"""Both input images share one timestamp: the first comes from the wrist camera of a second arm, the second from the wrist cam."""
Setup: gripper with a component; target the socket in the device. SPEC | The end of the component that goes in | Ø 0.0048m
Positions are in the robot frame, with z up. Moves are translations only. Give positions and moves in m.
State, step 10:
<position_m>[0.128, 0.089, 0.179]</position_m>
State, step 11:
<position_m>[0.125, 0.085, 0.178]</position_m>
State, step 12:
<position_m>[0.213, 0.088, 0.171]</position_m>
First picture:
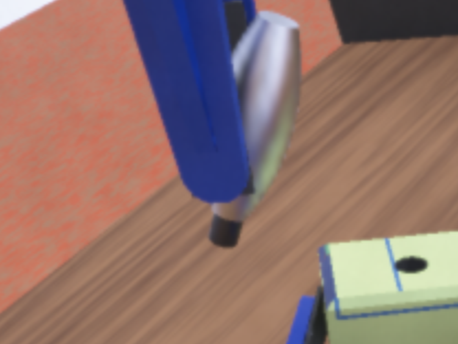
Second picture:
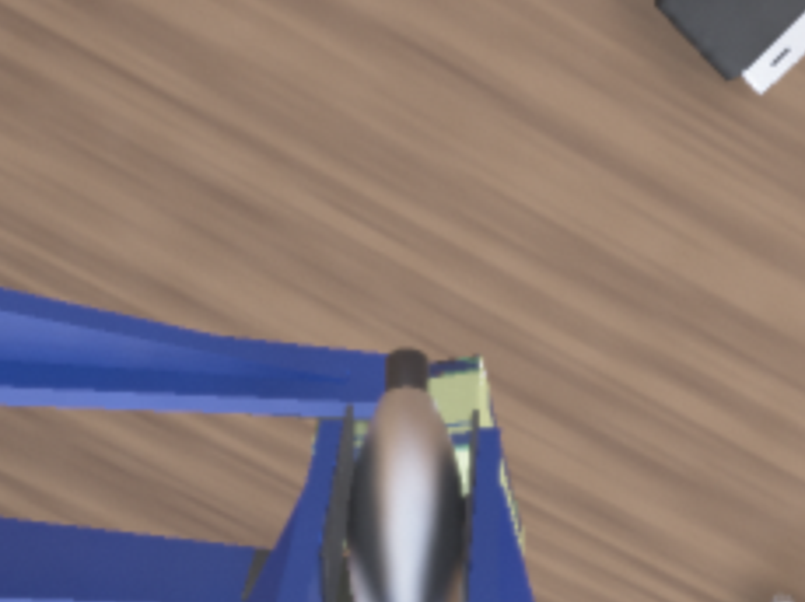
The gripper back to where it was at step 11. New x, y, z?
[0.125, 0.085, 0.178]
